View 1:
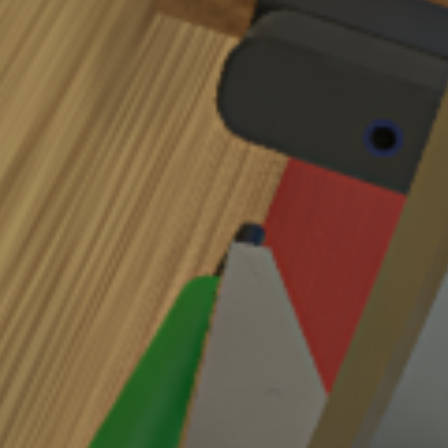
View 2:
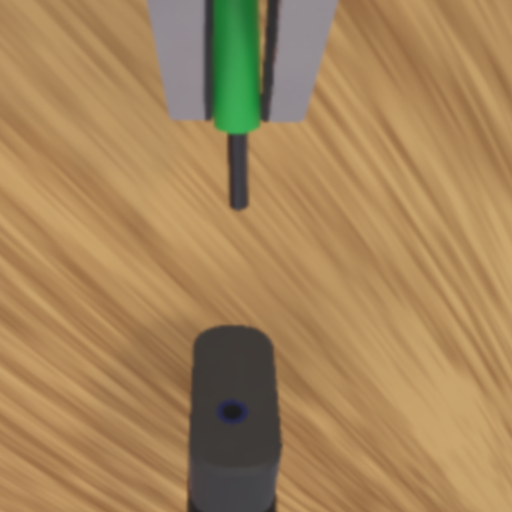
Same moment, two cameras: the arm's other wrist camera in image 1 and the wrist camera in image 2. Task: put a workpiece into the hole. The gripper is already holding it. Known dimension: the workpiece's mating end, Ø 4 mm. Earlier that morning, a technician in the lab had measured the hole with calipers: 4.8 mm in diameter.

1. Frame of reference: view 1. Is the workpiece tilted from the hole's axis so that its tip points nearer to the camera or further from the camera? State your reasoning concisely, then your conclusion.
If it were straight, the workpiece would be seen about 30° from end-on
It's seen about 33° from end-on
Its rear end leans 33 - 30 = 3° further from the camera, so its tip points nearer to the camera
Final answer: nearer
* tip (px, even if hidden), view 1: [252, 232]
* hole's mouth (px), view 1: [383, 138]
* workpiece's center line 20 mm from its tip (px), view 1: [209, 316]
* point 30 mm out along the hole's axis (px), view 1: [362, 211]
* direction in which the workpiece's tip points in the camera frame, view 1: [0.27, -0.30, 0.91]
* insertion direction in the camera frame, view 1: [0.26, -0.26, 0.93]
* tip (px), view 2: [238, 207]
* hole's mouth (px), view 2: [232, 411]
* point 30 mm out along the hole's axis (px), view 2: [237, 314]
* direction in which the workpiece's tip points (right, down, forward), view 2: [0.05, 0.78, 0.62]
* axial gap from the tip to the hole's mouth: 46.8 mm
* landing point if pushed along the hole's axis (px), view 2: [232, 370]
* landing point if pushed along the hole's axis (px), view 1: [313, 114]
